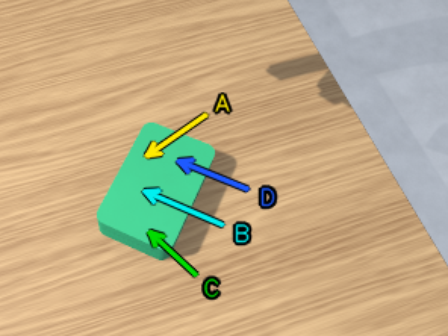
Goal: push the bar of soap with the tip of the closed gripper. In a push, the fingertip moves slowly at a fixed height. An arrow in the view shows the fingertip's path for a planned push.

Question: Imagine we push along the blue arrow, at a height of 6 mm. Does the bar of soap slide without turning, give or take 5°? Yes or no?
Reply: No
